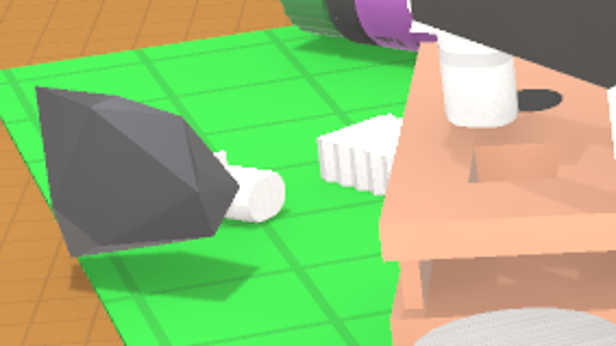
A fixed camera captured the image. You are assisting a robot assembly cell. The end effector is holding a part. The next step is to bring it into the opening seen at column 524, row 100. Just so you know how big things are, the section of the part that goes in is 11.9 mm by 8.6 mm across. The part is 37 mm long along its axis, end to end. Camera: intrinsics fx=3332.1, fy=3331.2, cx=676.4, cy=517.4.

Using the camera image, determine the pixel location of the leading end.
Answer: (482, 115)
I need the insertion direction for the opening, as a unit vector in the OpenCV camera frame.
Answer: [0.06, 0.86, 0.50]
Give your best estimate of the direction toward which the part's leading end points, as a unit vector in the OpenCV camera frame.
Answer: [0.07, 0.84, 0.54]
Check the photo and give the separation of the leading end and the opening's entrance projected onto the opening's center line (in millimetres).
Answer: 1.4
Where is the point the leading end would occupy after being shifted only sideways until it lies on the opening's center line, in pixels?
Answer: (523, 92)
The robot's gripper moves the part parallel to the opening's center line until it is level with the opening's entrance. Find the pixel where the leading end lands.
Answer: (483, 123)
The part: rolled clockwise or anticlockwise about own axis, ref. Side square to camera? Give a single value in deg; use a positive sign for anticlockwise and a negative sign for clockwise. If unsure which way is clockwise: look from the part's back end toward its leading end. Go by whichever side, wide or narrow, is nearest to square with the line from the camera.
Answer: -19
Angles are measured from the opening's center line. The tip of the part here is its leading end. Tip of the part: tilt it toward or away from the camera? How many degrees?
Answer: Toward, 3°
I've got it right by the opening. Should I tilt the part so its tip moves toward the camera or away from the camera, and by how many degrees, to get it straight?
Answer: Tip toward the camera, 3°
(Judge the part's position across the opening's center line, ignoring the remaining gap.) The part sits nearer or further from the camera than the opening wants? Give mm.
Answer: Nearer, 8.0 mm.
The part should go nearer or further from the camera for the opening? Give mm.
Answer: Further, 8.0 mm.
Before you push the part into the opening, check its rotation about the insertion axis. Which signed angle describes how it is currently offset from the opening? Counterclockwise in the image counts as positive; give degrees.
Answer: -13°
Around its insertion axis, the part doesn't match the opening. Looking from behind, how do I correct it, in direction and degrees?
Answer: Counter-clockwise by 13°
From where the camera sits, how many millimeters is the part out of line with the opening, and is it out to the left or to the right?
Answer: 7.1 mm, to the left
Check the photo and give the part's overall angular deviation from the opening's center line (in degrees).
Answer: 3
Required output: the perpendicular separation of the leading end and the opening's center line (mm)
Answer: 10.7
